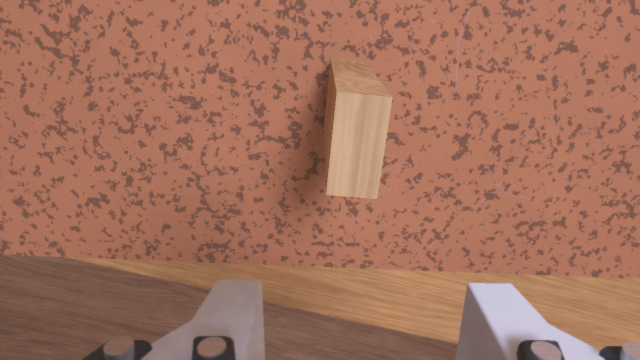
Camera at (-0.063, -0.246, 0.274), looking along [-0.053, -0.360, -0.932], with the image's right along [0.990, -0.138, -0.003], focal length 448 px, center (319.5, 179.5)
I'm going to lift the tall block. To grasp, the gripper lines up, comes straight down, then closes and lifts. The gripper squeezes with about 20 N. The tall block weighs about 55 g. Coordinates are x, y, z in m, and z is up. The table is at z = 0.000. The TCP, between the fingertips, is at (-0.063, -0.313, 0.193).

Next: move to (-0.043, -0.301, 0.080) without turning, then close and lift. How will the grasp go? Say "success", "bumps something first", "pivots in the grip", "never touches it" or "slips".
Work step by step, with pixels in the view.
Open fingertips: (334, 128) and (433, 129)
Their height above the table: 0.080 m
Way in: a finger hits the tall block at (333, 121).
Answer: bumps something first

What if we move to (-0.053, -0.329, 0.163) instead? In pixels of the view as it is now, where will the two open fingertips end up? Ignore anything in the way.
(318, 297) and (467, 299)
